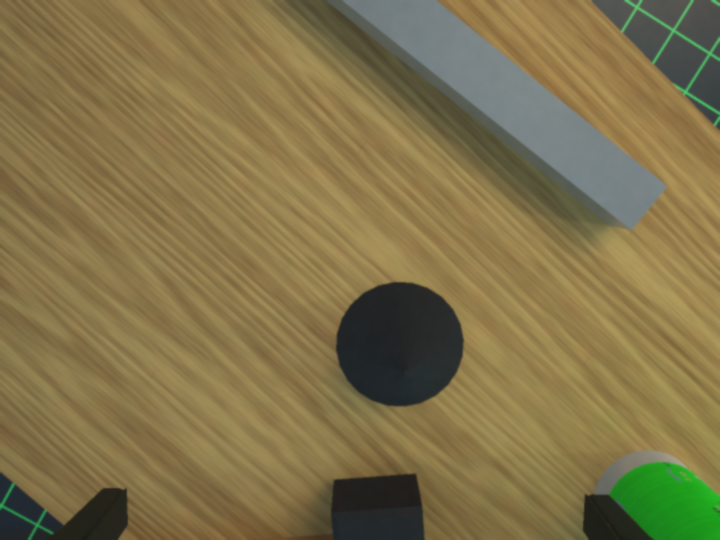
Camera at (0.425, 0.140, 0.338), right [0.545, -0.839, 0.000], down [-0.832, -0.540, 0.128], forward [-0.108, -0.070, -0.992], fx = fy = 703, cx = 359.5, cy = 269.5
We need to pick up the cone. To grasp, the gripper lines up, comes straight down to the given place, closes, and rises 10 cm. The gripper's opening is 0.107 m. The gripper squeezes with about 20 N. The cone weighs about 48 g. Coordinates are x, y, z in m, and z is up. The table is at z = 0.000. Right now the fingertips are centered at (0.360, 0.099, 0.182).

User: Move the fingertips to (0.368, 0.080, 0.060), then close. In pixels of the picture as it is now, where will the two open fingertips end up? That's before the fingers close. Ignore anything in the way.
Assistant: (276, 378) and (538, 382)

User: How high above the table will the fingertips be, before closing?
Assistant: 0.060 m

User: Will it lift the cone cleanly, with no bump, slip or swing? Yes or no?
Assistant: No
